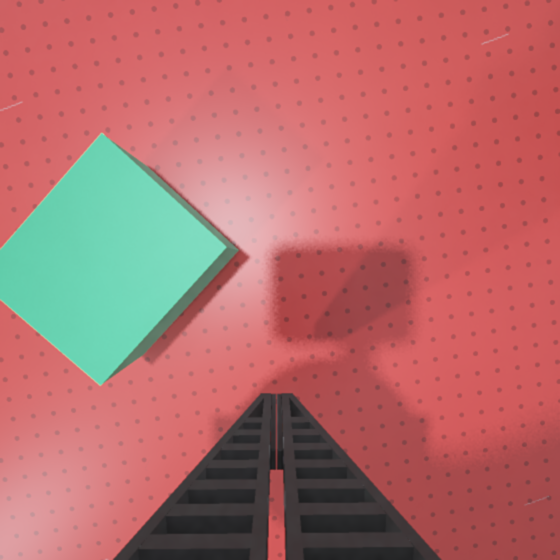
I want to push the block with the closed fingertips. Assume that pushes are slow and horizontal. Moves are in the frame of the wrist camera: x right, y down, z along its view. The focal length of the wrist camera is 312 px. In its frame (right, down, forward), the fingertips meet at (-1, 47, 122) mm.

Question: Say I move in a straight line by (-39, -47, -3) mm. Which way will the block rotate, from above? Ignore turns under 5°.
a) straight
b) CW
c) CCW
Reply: c
